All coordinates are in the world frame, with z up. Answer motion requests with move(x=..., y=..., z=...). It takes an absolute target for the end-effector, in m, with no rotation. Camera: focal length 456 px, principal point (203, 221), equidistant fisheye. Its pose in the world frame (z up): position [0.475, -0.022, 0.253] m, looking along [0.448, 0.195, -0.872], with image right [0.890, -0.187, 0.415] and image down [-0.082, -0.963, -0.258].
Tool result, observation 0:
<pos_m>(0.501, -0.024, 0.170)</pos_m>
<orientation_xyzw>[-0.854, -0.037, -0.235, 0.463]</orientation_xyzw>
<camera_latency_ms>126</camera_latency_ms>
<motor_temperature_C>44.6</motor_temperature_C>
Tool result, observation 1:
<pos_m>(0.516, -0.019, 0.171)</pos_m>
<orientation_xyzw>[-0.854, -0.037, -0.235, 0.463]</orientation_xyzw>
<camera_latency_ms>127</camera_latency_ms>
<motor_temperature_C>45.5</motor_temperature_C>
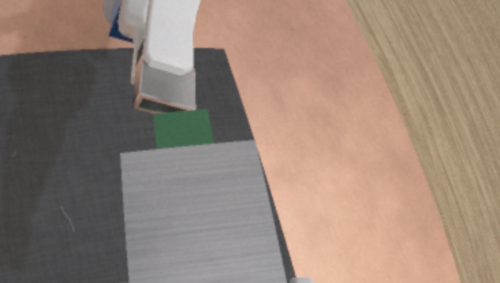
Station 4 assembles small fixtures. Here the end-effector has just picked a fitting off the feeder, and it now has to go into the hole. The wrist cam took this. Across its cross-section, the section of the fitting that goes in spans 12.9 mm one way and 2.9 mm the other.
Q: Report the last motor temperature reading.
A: 45.5 C
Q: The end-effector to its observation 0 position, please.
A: move(x=0.501, y=-0.024, z=0.170)
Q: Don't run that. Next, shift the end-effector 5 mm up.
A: move(x=0.516, y=-0.019, z=0.176)
